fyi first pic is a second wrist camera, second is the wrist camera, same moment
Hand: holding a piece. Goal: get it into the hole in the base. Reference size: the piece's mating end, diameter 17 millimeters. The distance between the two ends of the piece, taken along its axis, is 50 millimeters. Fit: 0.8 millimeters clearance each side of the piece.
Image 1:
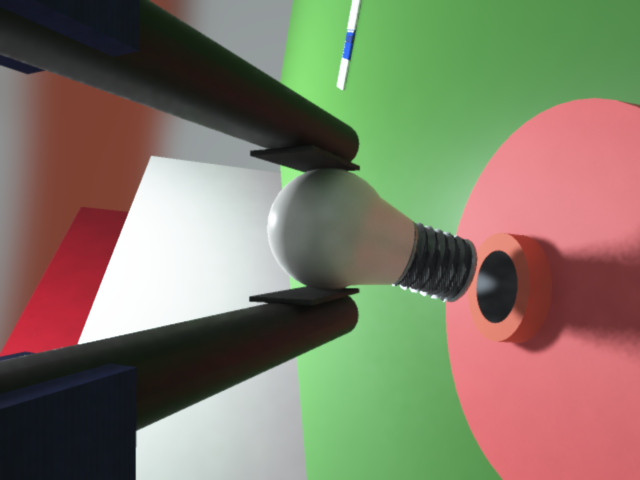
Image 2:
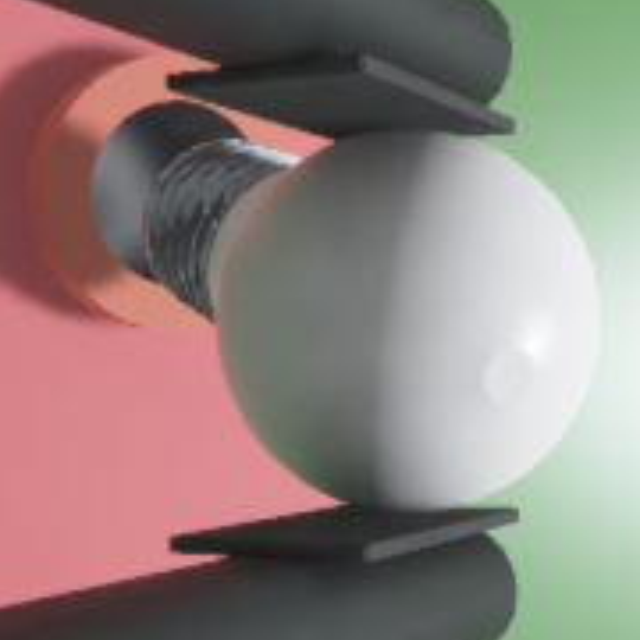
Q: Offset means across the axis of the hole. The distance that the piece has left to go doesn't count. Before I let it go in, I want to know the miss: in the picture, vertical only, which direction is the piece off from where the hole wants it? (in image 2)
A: Down
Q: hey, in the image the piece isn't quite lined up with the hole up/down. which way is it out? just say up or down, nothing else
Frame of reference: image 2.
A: down
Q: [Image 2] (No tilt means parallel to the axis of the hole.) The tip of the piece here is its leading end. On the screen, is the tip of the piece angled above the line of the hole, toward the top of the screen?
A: Yes
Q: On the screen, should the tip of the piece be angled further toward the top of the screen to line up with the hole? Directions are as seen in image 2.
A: No
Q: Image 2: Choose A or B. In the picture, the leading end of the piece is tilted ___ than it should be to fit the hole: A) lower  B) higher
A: B
